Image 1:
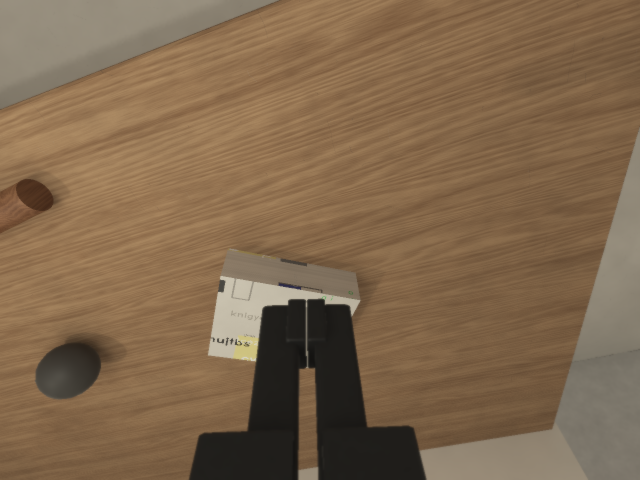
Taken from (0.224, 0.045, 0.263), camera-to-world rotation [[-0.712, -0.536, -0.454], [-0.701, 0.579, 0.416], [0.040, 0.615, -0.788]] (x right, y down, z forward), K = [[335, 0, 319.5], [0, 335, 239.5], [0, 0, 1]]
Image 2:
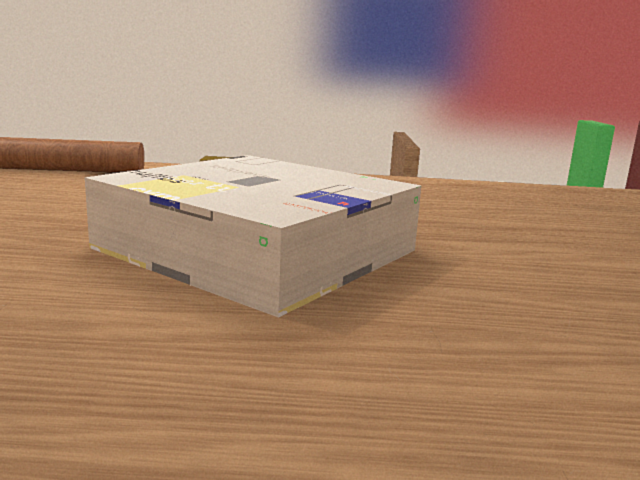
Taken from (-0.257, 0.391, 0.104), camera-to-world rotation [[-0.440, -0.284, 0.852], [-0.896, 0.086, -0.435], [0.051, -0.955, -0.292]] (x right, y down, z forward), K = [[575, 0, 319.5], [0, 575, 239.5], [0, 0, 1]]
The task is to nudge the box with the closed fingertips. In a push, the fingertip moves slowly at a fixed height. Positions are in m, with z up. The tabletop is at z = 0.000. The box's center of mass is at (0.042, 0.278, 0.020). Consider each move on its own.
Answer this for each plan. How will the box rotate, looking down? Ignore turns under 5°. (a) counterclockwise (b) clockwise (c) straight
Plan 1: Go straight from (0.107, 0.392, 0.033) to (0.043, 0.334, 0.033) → a
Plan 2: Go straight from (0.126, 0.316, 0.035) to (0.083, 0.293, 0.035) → c
